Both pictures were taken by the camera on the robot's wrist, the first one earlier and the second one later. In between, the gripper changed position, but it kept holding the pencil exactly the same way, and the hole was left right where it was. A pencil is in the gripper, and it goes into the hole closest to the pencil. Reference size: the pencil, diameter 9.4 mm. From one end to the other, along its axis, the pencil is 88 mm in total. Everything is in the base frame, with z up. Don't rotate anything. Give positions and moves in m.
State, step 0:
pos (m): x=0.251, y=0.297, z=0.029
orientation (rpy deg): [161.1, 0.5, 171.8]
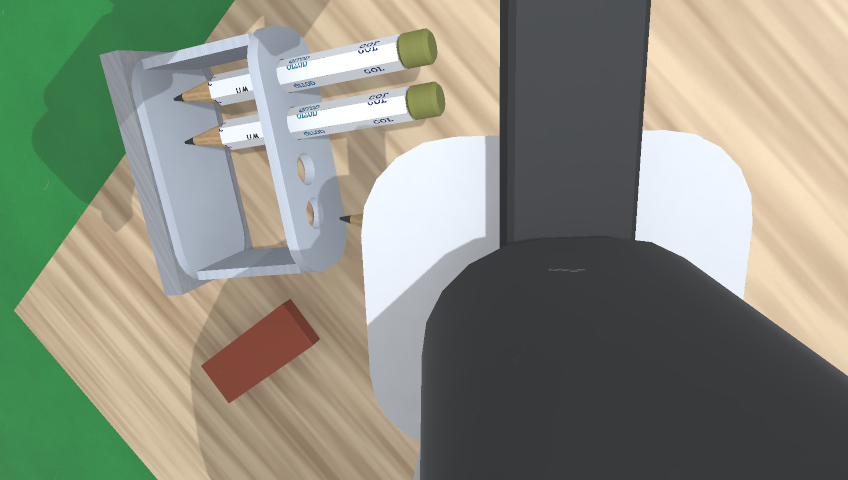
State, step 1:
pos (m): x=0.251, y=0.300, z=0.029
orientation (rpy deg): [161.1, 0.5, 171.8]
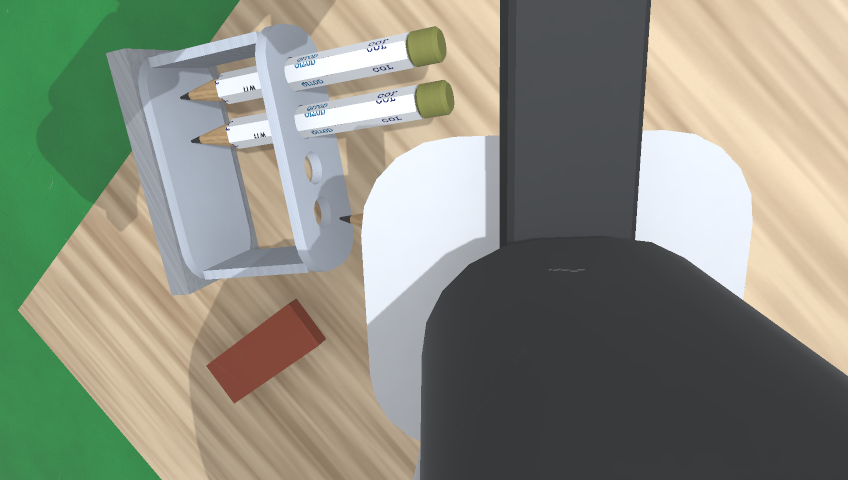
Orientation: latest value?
[161.1, 0.5, 171.8]

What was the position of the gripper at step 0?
x=0.251, y=0.297, z=0.029

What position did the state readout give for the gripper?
x=0.251, y=0.300, z=0.029
